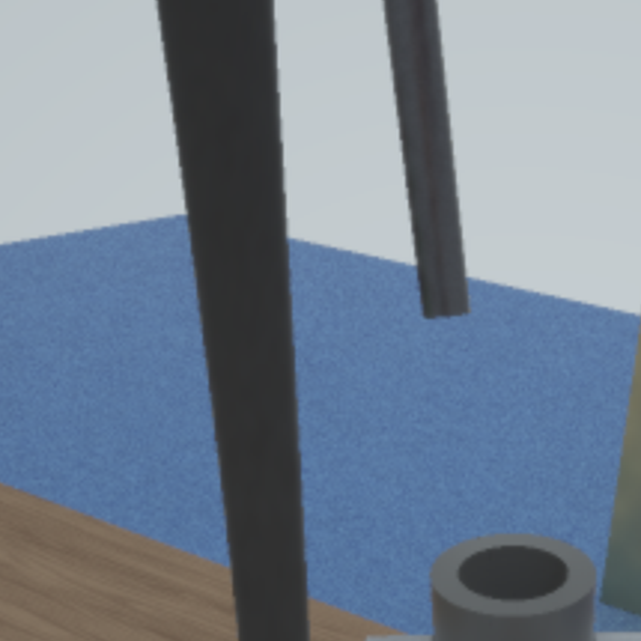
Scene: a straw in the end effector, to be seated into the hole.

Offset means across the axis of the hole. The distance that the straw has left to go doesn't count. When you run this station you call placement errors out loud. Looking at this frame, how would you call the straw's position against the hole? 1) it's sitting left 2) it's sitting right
1
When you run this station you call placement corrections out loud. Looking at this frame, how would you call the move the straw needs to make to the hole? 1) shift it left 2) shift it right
2
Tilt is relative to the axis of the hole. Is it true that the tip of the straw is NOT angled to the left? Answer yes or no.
yes
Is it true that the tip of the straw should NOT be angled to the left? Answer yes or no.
no
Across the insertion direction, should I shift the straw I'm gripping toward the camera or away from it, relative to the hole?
I should shift it toward the camera.
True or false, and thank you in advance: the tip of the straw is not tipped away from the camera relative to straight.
True
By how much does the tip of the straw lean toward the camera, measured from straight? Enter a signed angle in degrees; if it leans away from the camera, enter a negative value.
10°
